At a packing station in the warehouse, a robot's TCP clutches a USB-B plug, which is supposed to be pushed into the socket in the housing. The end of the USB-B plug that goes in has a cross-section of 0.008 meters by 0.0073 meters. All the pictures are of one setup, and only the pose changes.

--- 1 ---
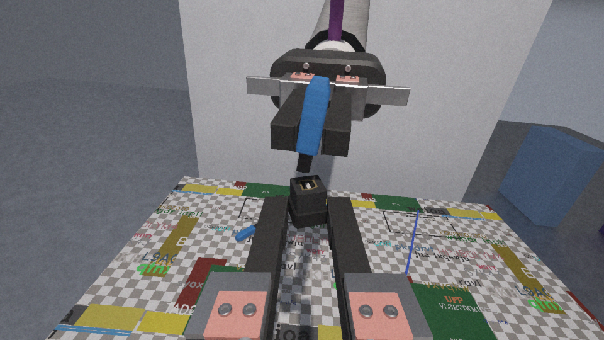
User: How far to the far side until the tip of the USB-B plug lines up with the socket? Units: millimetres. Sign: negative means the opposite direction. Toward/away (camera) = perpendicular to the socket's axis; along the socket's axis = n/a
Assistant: +0.9
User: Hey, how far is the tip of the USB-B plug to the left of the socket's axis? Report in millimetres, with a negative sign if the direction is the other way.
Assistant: +2.9
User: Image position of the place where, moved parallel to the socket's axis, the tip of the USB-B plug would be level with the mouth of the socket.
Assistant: (303, 185)
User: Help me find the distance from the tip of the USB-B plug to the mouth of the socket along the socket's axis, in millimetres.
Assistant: 10.6

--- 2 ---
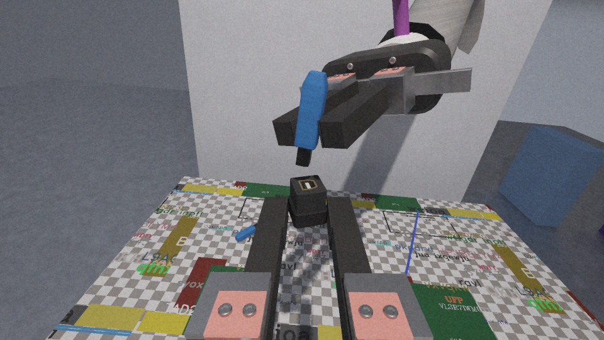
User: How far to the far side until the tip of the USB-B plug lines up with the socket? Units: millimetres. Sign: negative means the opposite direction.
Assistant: -3.1
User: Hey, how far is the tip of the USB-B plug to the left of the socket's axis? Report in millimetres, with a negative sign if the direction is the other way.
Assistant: +3.3
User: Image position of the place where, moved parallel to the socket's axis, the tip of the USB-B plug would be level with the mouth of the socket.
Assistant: (302, 181)
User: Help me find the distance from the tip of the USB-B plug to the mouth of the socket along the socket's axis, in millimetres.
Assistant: 12.3

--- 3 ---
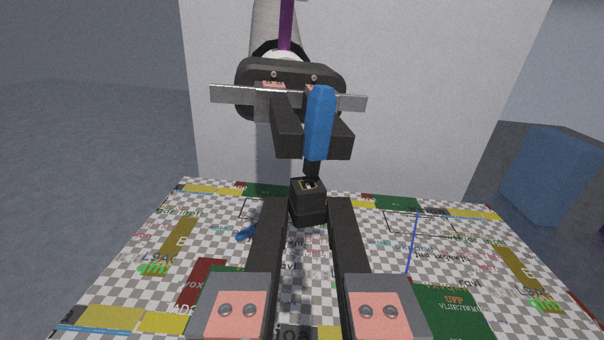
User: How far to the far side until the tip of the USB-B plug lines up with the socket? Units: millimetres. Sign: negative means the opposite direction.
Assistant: -1.9
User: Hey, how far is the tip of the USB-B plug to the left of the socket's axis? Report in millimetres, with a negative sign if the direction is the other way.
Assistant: -1.3
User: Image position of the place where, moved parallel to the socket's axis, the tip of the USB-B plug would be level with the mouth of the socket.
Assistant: (310, 182)
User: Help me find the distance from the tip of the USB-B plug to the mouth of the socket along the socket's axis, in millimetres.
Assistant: 5.8

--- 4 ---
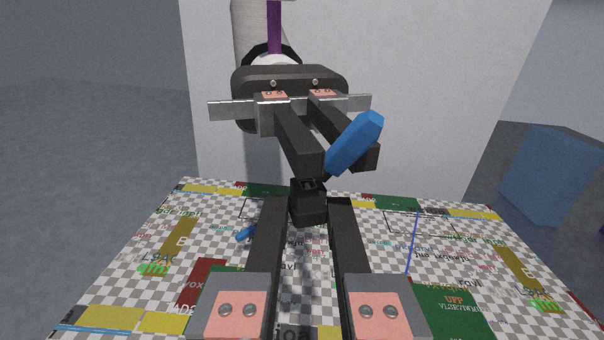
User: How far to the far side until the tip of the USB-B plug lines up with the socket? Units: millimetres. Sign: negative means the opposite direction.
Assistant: +2.7
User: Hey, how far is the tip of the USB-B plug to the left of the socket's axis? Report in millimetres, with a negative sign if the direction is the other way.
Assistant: -7.0
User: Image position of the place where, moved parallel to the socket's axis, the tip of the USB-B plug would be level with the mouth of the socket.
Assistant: (319, 187)
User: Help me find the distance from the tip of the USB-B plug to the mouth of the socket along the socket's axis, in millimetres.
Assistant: 7.8
